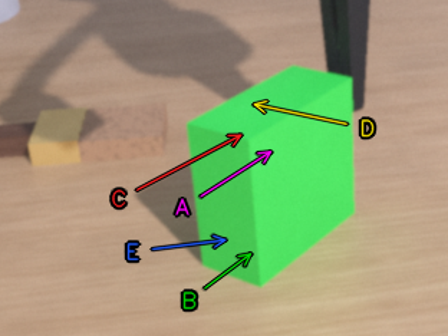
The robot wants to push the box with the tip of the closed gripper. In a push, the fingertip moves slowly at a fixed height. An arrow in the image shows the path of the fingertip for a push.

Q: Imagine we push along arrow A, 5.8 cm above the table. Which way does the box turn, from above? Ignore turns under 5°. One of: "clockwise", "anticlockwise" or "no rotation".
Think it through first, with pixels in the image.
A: The push goes from (200, 196) to (270, 152).
In the image, it goes mostly right.
The center of mass is at (277, 171). Projected to the push's height, it's at (274, 122).
The push's line passes below the center of mass.
Pushing right, below the center of mass, turns it counterclockwise.
Answer: anticlockwise
